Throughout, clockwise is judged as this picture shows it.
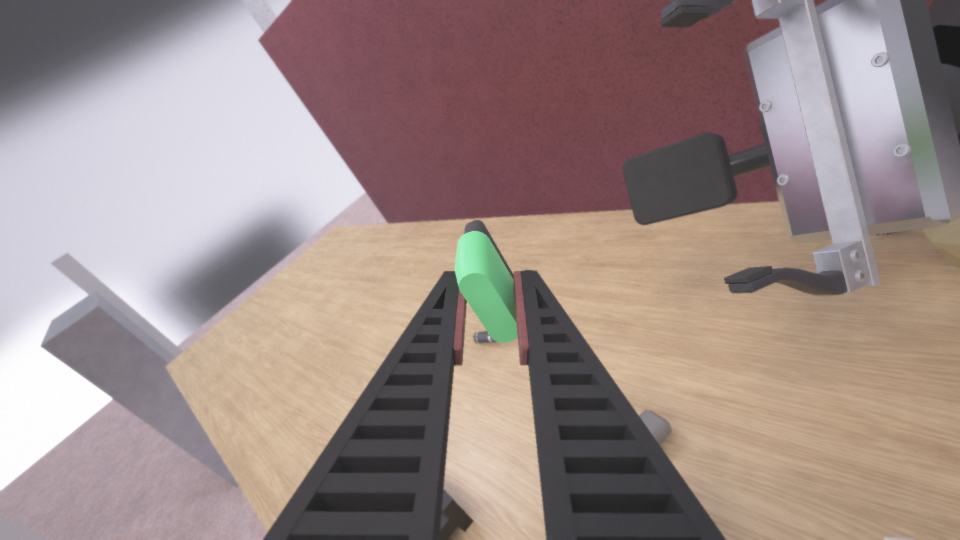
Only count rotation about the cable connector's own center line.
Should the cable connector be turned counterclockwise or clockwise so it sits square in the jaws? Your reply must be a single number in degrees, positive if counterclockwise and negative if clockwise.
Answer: -27
